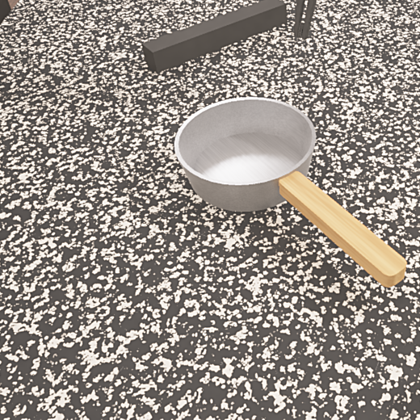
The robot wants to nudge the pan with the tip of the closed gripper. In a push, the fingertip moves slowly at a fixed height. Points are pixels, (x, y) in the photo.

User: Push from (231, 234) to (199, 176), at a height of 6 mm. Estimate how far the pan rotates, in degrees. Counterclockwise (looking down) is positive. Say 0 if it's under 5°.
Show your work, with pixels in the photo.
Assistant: In the photo, it goes mostly up.
The center of mass is at (255, 164). Projected to the push's height, it's at (255, 171).
The push's line passes left of the center of mass.
Pushing up, left of the center of mass, turns it clockwise.
Answer: -46
